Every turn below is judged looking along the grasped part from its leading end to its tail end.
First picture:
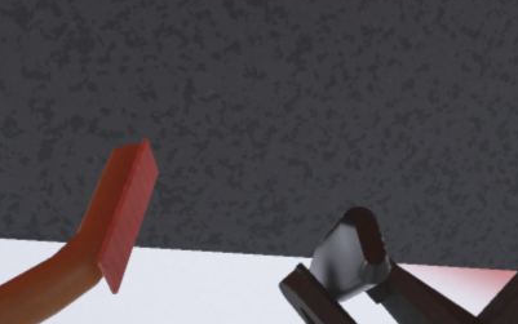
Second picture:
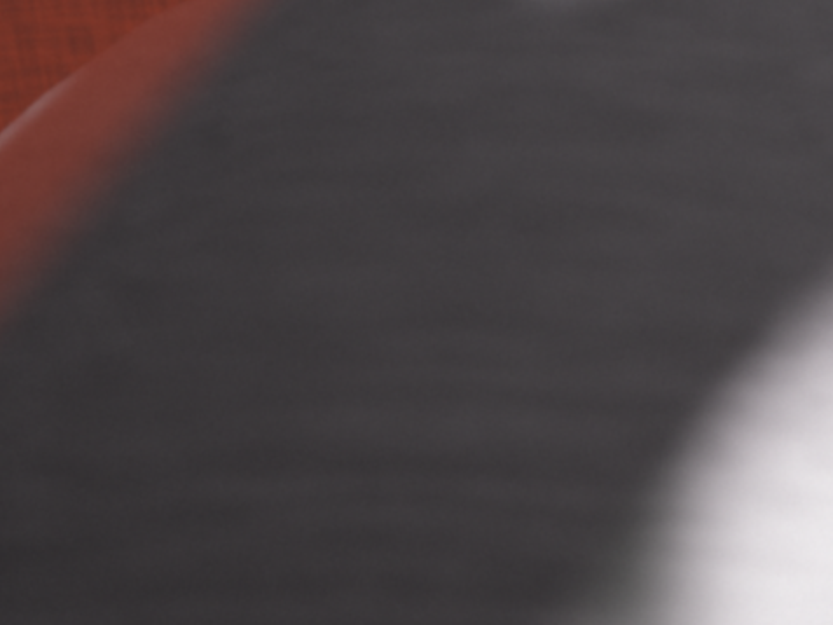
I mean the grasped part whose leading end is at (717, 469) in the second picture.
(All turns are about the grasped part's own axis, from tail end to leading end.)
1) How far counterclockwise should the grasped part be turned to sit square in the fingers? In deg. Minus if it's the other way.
+26
